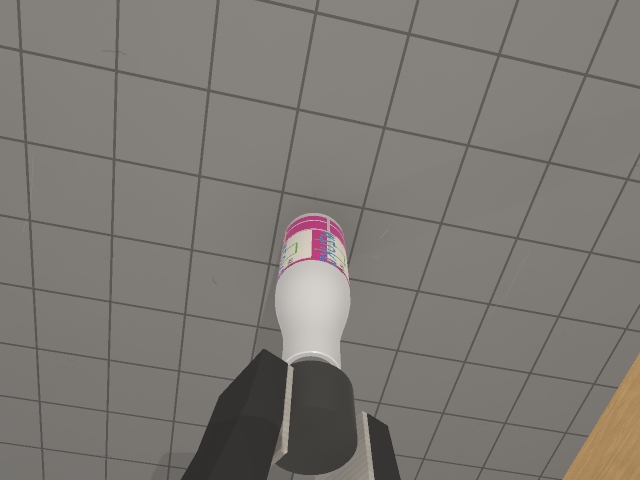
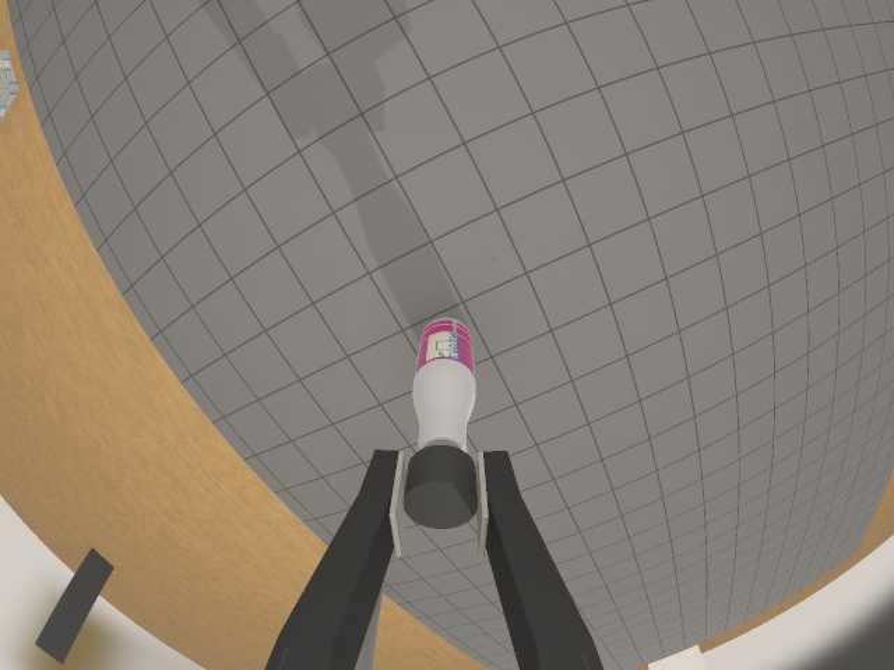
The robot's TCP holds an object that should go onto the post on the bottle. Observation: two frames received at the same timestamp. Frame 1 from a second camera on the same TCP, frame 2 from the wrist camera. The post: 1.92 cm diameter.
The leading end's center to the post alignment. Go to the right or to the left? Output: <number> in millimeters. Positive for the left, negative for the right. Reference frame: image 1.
0.2
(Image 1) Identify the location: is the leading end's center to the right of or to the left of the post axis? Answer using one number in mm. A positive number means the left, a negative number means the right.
-0.2
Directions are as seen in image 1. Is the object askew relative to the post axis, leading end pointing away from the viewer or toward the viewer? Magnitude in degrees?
0°
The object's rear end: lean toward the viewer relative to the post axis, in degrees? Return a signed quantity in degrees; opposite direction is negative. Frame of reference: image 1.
0
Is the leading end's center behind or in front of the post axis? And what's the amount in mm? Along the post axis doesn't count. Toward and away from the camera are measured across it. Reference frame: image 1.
In front, 0.4 mm
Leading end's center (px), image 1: (311, 393)
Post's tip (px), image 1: (310, 376)
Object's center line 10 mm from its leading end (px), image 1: (310, 418)
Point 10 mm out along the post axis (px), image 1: (310, 399)
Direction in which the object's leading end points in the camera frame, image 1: [0.00, -0.44, 0.90]
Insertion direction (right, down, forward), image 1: [0.00, -0.43, 0.90]
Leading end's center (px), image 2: (441, 469)
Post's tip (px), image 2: (442, 455)
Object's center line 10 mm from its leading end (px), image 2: (441, 489)
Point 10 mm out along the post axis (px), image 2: (441, 473)
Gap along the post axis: 7.9 mm
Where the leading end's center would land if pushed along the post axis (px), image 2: (442, 455)
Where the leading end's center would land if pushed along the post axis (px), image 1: (311, 375)
